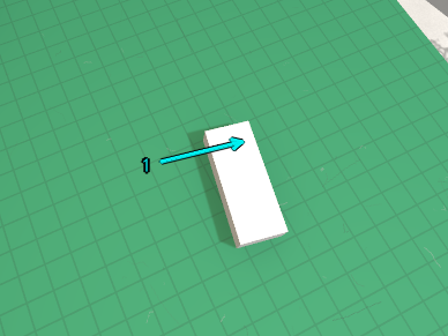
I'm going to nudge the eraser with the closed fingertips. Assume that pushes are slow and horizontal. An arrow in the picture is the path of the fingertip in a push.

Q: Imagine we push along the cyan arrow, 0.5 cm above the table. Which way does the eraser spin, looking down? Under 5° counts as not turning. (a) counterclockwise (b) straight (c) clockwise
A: c
